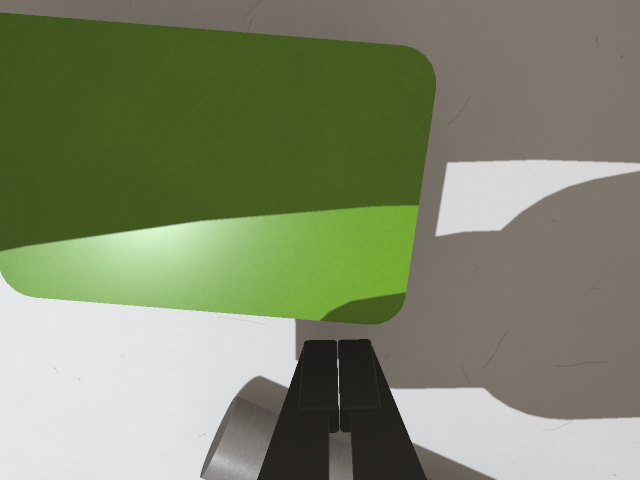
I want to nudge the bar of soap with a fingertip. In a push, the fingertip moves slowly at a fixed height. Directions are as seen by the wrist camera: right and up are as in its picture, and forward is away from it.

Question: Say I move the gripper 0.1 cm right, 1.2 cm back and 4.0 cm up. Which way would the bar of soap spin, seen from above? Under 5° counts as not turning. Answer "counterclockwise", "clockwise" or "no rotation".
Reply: counterclockwise

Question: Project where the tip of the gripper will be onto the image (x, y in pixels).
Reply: (345, 200)

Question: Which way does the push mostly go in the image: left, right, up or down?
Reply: up

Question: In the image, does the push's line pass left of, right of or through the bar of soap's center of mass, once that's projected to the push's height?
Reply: Right of it
